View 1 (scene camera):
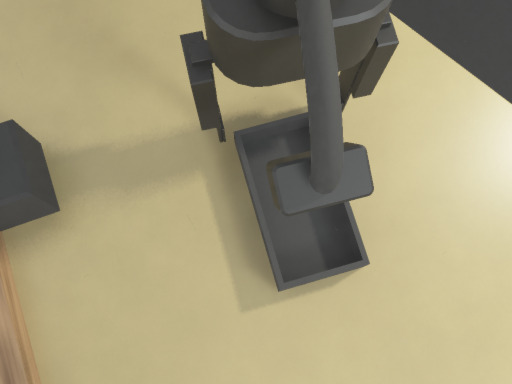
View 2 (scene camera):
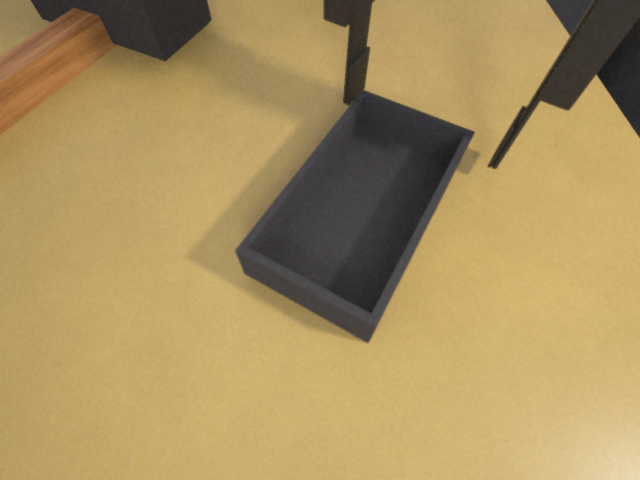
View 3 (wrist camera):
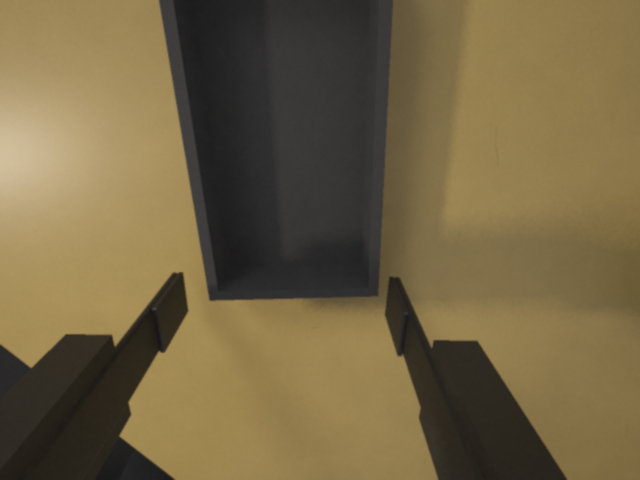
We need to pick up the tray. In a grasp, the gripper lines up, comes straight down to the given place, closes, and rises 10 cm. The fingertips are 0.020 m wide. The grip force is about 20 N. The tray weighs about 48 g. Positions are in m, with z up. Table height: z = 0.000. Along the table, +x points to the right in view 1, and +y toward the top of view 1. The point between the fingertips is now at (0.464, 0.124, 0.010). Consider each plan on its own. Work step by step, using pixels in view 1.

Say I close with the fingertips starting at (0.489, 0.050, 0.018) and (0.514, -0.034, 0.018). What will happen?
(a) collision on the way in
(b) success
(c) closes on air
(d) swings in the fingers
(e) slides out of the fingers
Open fingertips: (314, 210) and (353, 327)
Their height above the table: 0.018 m
Way in: clear.
The fingers overlap it by 0.006 m from their tips.
Width at the pads: 0.003 m
Once gripped, the pads press on it head-on.
Weight: about 48 g
Center of mass: (298, 200), 0.059 m horizontally from the middle of where it's gripped
The pads can hold that.
Answer: b

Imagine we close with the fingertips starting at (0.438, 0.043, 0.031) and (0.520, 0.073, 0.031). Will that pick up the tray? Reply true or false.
Open fingertips: (244, 215) and (358, 175)
Their height above the table: 0.031 m
Way in: clear.
Between the pads: nothing. They close 0.007 m short of it.
Answer: false
